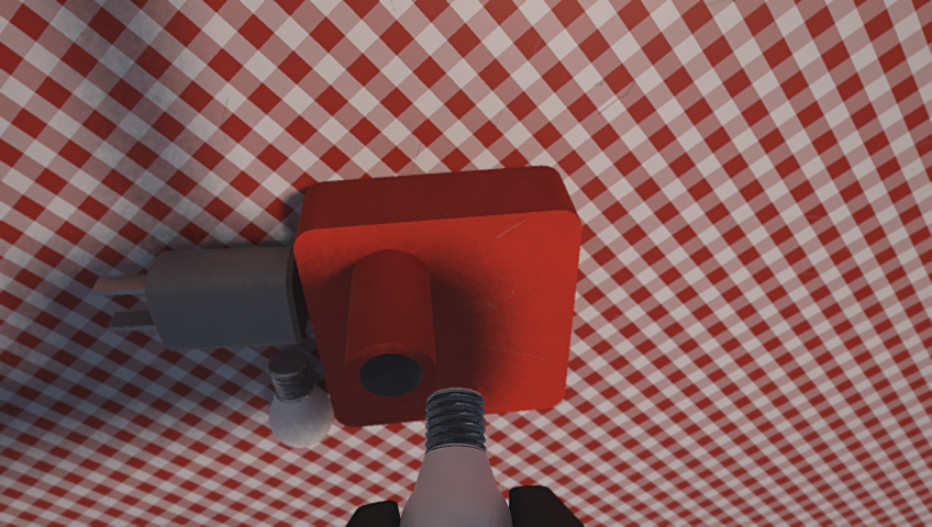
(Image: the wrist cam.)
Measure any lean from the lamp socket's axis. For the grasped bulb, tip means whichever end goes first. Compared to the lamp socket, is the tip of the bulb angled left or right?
Right.
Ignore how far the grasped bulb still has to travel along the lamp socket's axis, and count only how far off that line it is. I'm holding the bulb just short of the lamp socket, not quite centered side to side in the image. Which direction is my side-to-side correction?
Leftward.
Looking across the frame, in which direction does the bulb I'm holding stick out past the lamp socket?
To the right.
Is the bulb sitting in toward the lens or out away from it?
out
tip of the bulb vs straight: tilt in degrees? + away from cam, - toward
-15.9°
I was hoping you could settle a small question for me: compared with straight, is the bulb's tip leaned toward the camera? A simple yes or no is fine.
Yes
